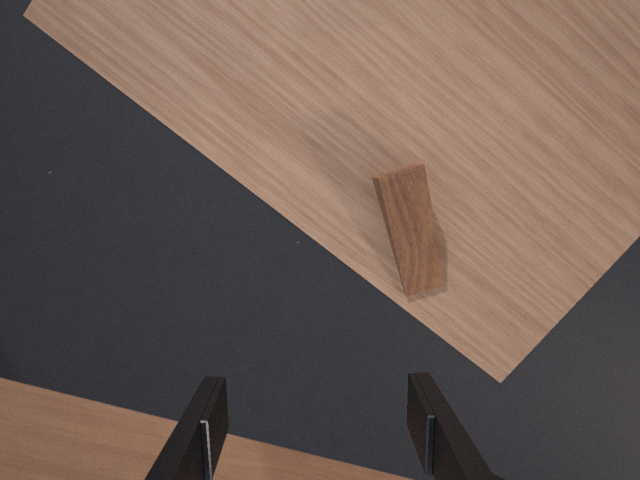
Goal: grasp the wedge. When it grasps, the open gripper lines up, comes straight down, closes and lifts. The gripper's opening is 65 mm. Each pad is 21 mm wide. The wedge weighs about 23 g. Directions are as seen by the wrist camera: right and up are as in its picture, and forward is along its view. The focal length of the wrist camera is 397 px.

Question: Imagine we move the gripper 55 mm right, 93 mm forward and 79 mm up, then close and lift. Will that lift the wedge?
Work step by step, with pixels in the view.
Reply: Open fingertips: (356, 205) and (465, 204)
Their height above the table: 30 mm
Way in: clear.
Between the pads: nothing. They close 4 mm short of it.
Answer: No
